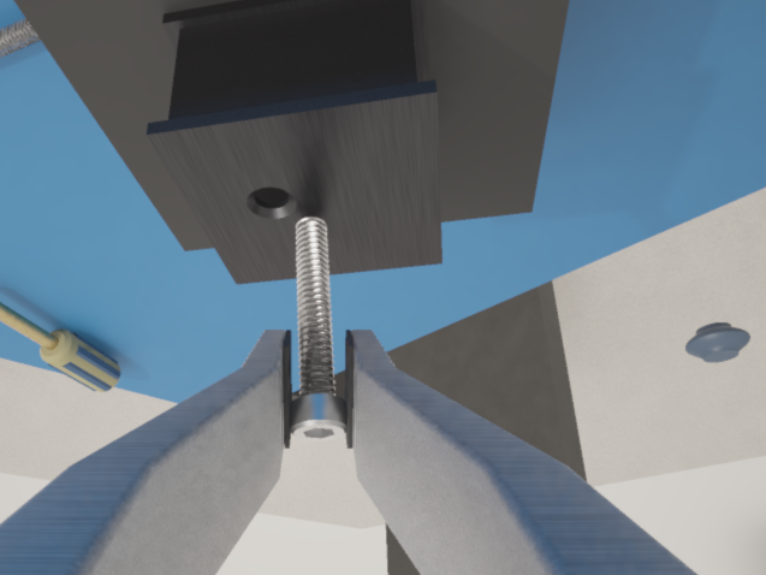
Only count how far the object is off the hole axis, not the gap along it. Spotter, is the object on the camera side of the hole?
No
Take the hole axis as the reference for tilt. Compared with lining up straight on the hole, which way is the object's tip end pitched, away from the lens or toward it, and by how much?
Away from the lens, 2°
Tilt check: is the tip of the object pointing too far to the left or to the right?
left
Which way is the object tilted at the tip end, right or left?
Left
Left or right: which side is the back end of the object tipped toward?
Right
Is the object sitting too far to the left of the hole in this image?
No
